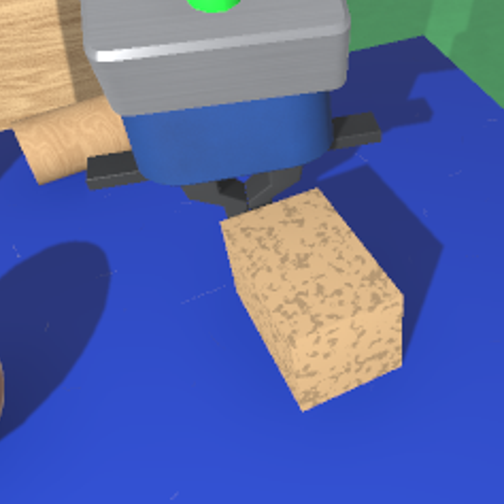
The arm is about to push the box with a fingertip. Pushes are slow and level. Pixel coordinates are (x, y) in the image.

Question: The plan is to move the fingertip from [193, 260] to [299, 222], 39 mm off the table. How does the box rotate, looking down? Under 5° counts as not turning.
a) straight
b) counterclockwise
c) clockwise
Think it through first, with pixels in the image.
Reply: In the image, it goes mostly right.
The center of mass is at [310, 293]. Projected to the push's height, it's at [306, 266].
The push's line passes above the center of mass.
Pushing right, above the center of mass, turns it clockwise.
Answer: c
